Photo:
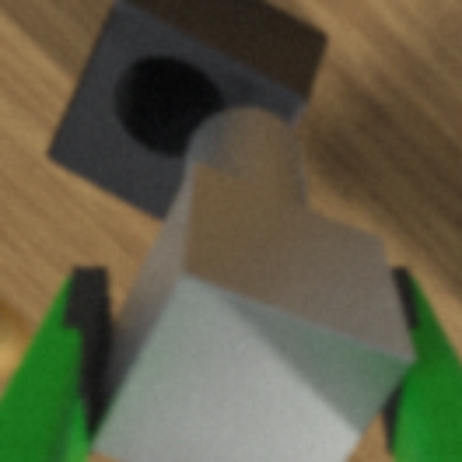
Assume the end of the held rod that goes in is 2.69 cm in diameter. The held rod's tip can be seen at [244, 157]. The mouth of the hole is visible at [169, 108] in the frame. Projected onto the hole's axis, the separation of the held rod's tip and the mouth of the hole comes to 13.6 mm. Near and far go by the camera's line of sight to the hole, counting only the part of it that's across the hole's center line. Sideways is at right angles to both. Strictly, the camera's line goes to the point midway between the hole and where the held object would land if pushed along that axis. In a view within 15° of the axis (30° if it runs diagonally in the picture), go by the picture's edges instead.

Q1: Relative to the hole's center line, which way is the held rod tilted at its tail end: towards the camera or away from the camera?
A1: towards
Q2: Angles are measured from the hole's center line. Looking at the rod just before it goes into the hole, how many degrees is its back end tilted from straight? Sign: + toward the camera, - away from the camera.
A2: +15°
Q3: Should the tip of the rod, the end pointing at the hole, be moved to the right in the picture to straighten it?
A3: Yes
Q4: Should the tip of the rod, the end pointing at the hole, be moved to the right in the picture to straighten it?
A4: Yes
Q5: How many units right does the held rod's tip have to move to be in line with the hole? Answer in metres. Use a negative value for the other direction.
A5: -0.0218
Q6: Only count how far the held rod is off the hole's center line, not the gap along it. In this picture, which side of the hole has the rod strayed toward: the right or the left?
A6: It has strayed toward the right.
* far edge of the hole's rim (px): [149, 150]
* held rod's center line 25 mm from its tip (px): [245, 204]
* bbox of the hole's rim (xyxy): [112, 55, 227, 157]
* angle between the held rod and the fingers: 10°
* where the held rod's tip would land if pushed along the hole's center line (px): [257, 127]
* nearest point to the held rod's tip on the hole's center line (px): [152, 136]
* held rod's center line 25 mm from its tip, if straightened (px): [218, 220]
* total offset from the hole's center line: 0.0227 m
